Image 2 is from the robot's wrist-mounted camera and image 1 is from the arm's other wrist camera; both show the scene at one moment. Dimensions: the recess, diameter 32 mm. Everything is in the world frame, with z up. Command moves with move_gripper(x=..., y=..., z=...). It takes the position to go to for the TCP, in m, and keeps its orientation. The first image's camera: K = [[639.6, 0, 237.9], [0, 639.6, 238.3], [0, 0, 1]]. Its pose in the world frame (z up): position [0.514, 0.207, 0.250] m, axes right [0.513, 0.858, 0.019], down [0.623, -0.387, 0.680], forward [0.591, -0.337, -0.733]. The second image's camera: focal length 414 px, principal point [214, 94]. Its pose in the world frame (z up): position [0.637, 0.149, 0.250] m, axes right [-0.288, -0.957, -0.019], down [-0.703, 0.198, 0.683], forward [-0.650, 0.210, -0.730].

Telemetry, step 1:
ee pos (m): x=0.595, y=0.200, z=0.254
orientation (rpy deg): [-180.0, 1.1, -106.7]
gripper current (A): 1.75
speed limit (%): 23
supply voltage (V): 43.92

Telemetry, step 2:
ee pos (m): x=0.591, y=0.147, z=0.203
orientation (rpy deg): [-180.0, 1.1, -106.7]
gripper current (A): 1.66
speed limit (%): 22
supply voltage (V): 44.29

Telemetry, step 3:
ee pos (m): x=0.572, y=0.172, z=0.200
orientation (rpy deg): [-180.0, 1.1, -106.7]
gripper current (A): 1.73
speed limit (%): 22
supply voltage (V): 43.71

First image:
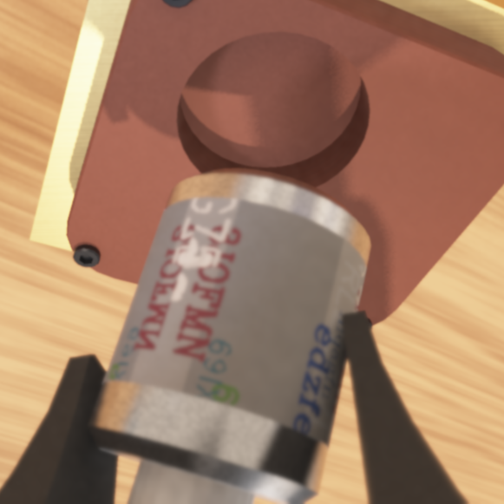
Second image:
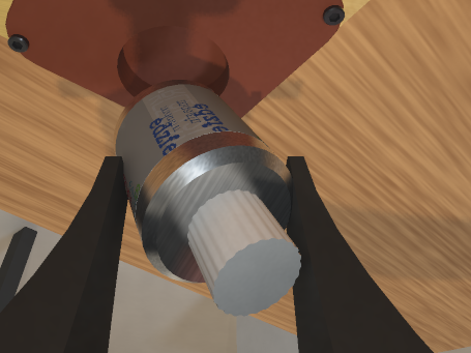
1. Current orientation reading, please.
[-180.0, 1.1, -106.7]

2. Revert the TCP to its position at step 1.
move_gripper(x=0.595, y=0.200, z=0.254)

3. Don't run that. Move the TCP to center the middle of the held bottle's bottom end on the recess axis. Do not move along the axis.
move_gripper(x=0.572, y=0.174, z=0.200)
